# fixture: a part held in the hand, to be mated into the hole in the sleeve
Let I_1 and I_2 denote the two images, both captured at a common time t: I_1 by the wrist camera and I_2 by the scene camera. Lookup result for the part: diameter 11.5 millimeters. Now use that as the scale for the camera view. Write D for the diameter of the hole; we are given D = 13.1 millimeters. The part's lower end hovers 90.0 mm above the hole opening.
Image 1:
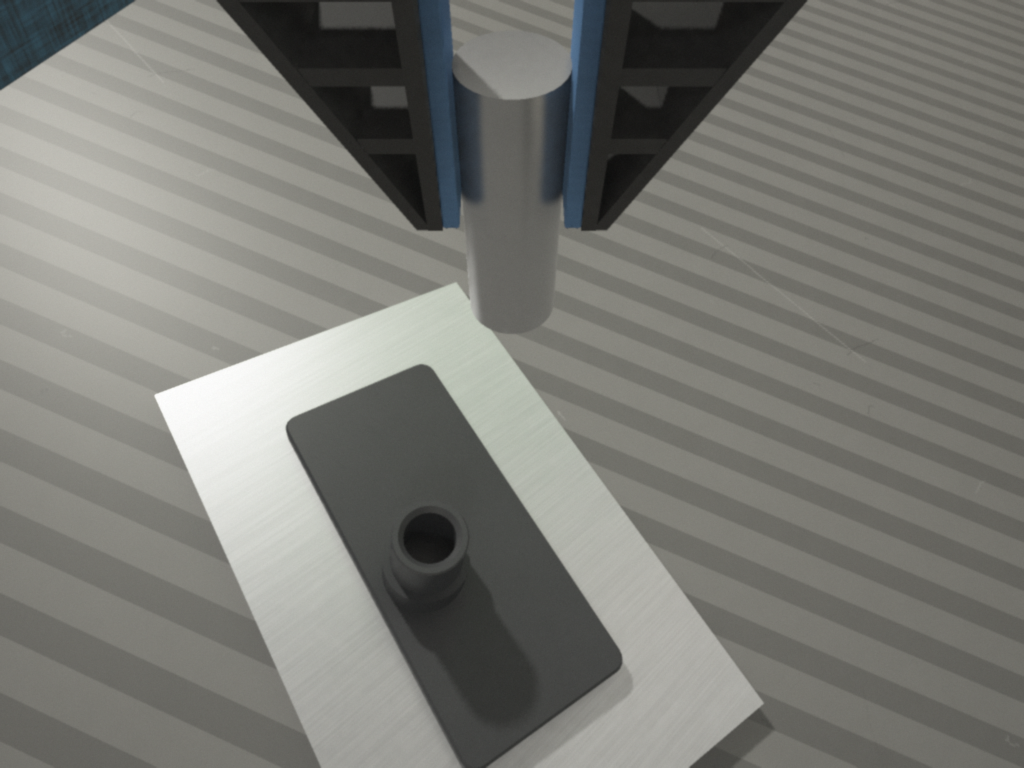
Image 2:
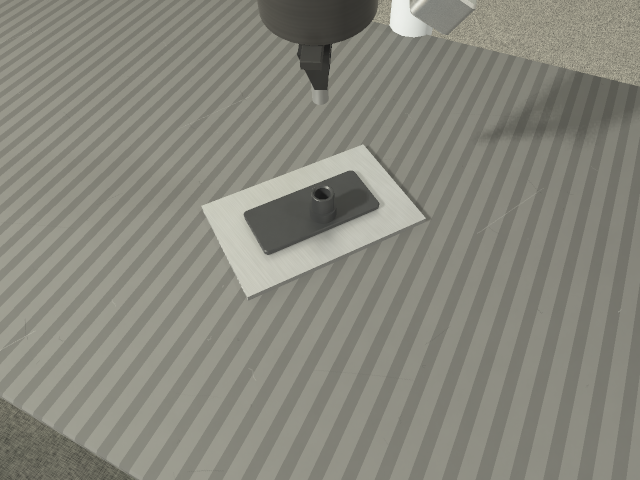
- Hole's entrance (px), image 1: [430, 535]
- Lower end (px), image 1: [512, 301]
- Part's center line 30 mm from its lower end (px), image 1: [512, 105]
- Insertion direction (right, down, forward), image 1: [-0.16, 0.54, 0.83]
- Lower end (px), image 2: [320, 98]
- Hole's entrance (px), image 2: [322, 192]
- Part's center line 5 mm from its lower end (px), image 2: [320, 93]
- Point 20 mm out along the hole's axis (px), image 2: [322, 175]
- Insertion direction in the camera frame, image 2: [0.02, 0.60, 0.80]
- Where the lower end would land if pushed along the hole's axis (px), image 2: [322, 187]
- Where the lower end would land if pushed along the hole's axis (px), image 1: [453, 534]
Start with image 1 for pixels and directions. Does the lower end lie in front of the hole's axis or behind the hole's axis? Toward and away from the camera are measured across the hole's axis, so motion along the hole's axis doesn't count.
Behind
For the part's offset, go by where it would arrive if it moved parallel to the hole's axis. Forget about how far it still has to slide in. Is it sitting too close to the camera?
No
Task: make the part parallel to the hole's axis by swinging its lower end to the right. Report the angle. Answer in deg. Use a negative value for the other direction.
-9
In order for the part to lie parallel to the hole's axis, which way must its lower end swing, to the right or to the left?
Left
